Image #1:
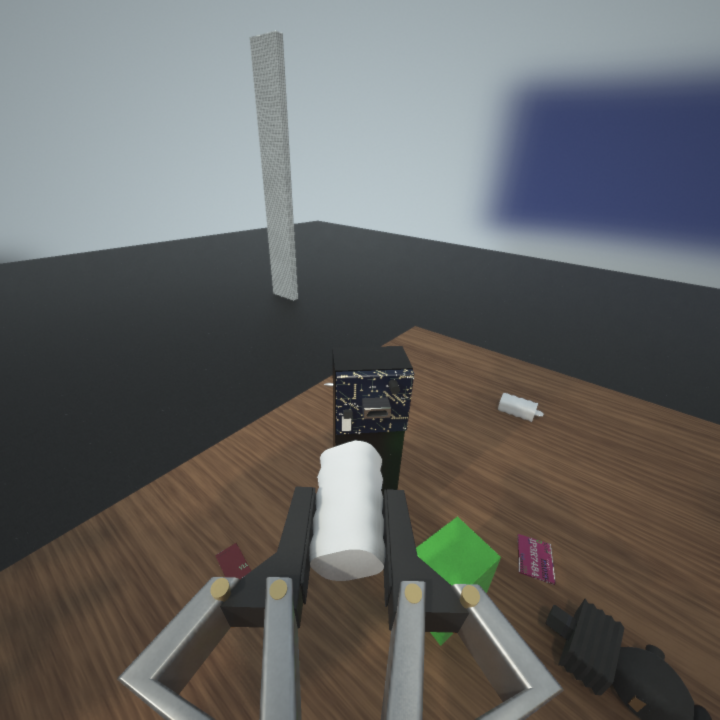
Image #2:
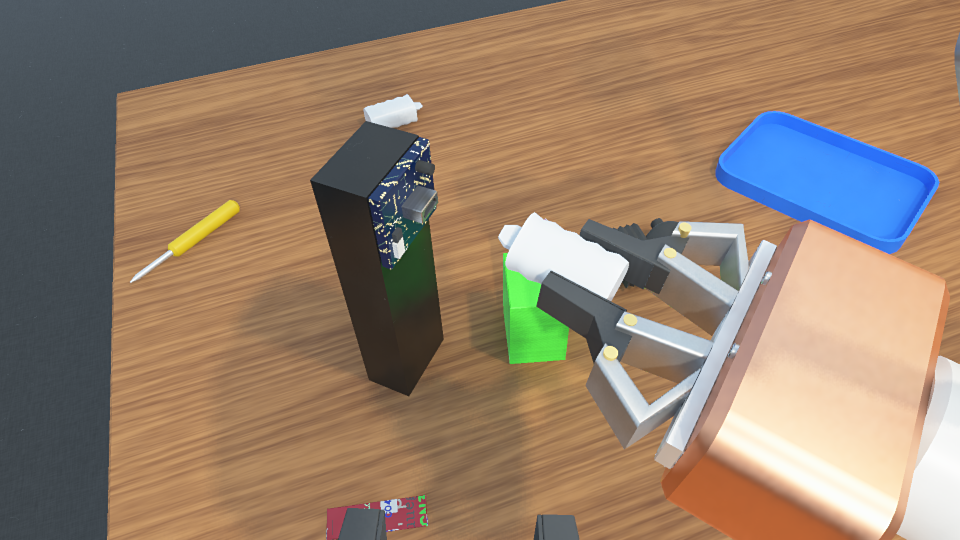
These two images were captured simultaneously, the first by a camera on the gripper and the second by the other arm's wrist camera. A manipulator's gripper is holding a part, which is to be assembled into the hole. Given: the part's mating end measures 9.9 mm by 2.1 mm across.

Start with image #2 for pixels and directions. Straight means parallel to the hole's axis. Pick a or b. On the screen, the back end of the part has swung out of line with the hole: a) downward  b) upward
a
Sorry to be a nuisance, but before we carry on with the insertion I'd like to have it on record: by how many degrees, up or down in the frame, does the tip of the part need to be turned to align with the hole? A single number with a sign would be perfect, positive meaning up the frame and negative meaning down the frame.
-10°
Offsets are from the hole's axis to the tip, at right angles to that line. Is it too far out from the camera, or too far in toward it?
Too far in toward the camera, 27.6 mm.
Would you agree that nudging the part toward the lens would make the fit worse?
Yes
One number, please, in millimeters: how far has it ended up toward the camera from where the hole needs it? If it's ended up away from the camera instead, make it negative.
+27.6 mm
